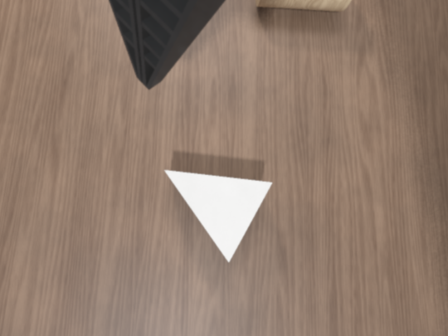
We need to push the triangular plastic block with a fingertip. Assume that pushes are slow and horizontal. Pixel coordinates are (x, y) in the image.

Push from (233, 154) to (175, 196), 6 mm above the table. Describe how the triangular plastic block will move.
It slides, and turns counterclockwise by about 30° (seen from above).
